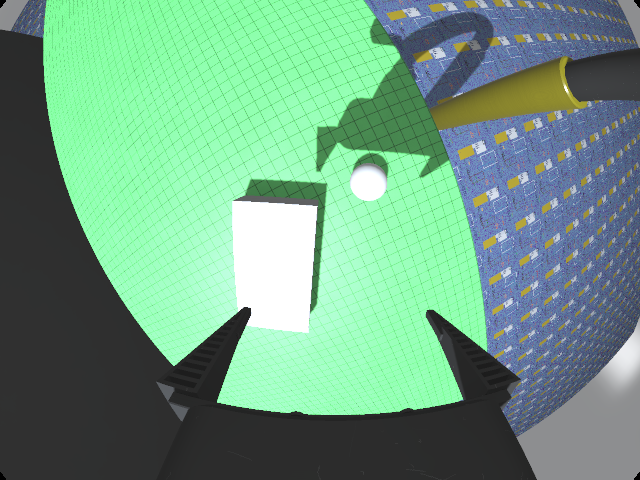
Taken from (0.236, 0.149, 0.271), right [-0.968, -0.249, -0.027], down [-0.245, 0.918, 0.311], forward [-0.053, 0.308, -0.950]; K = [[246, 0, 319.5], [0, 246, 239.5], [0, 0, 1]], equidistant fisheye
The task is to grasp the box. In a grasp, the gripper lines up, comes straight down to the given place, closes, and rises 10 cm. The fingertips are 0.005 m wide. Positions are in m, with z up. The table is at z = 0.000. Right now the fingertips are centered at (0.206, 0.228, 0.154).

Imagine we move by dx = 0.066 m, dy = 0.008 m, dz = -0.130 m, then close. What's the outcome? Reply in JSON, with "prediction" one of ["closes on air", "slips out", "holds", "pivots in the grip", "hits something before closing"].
{"prediction": "holds"}

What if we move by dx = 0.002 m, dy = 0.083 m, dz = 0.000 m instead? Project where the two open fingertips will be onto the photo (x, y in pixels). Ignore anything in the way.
(240, 388) and (374, 395)

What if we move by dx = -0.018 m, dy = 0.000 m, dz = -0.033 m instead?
(288, 290) and (430, 291)
